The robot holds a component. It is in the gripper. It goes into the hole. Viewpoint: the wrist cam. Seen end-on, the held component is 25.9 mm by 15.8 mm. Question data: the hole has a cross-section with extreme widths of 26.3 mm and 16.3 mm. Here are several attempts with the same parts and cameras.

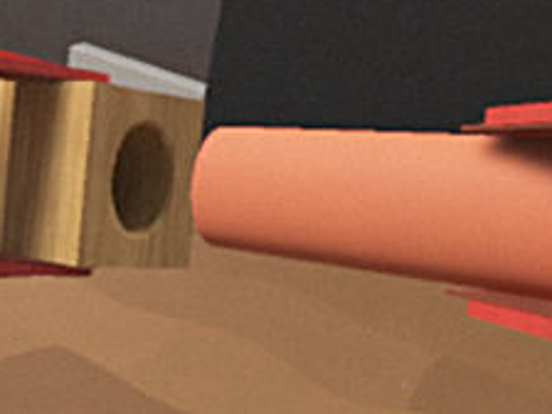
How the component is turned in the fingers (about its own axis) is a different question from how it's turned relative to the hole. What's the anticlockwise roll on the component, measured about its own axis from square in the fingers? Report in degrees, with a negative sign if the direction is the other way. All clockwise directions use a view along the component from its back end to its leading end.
0.0

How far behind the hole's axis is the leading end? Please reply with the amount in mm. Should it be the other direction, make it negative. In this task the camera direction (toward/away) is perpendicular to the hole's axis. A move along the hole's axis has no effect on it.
0
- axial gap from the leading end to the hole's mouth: 29 mm

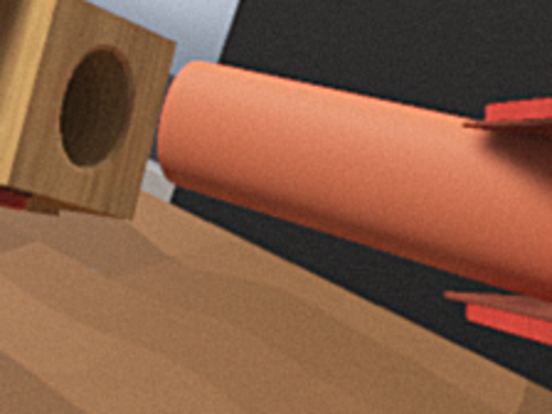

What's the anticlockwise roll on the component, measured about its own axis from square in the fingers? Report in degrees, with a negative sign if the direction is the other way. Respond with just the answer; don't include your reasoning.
0.7

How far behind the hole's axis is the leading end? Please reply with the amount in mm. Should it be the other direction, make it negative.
8
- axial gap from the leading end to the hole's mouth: 21 mm

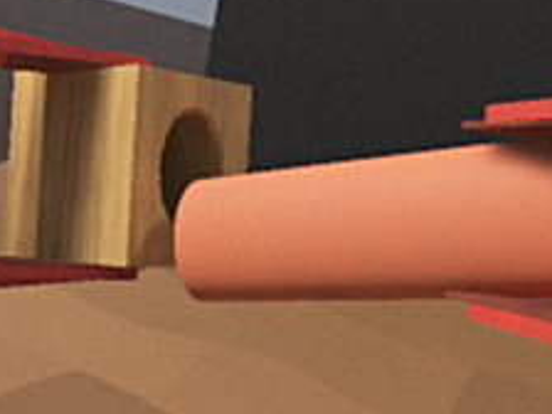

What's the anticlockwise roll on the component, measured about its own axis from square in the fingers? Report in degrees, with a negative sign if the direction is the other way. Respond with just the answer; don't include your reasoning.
-0.2

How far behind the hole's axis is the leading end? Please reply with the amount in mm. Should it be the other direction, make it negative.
-1
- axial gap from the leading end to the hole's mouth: 5 mm

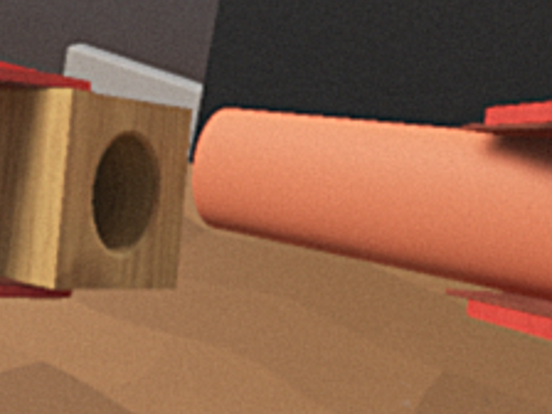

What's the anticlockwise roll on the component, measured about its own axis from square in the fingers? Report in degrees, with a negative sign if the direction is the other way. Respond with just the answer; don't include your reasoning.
0.0

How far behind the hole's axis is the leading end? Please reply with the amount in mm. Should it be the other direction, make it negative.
12
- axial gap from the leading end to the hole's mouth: 17 mm

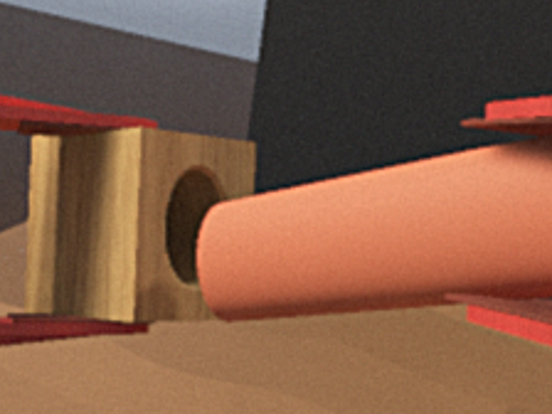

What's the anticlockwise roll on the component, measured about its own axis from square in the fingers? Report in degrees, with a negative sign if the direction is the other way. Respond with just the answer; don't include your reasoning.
0.0

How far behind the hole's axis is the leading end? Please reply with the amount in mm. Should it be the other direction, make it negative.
0
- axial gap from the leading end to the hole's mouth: 11 mm

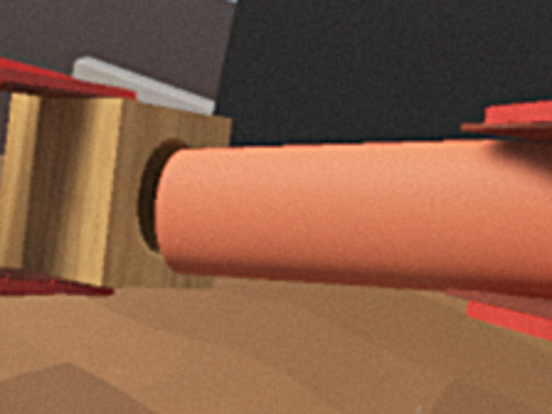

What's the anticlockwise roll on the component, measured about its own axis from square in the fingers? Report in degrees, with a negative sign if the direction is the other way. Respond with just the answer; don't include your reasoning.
-0.3

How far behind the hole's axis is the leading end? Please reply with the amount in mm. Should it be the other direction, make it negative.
-12
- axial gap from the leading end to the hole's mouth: 22 mm

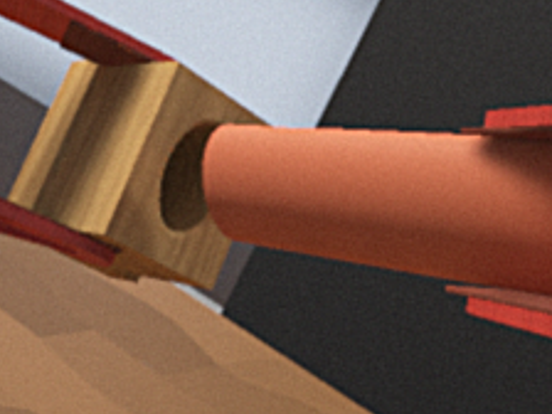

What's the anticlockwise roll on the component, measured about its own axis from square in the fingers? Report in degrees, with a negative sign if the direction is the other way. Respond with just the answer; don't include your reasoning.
18.2

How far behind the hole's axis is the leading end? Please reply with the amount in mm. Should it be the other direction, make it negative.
2
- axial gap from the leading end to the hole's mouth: 11 mm

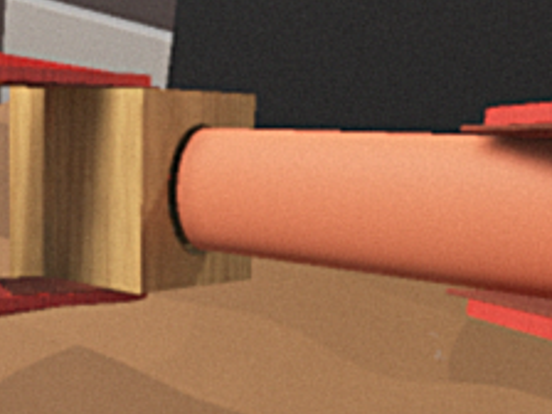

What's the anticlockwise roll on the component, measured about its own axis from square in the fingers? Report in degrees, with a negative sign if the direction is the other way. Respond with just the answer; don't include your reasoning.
5.5

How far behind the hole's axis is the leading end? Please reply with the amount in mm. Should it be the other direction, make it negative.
0
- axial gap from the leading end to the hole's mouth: 2 mm
